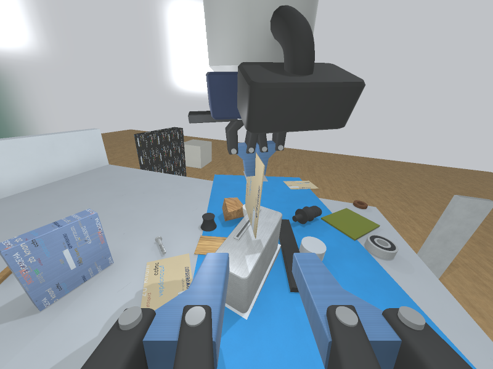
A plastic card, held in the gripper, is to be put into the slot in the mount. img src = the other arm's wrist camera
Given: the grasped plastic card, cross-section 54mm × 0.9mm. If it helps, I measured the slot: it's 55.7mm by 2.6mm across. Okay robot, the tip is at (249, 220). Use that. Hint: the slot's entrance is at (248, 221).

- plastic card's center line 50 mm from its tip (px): (253, 185)
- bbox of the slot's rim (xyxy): [235, 208, 259, 237]
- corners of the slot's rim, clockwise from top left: (257, 208), (259, 209), (238, 237), (235, 236)
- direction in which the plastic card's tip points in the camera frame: [-0.05, 0.84, 0.54]
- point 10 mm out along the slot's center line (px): (248, 215)
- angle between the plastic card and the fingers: 3°
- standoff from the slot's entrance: 6.7 mm
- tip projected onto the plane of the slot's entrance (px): (249, 224)
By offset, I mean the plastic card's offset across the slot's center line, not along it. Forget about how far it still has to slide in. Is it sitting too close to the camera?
Yes
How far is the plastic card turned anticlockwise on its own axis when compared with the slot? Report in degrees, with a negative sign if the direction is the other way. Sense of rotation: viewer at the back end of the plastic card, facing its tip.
+40
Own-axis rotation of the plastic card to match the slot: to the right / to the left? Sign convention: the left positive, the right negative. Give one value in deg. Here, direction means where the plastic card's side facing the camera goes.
+40
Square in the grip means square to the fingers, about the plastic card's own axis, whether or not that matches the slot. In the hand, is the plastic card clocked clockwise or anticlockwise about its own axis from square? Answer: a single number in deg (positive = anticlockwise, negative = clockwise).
0
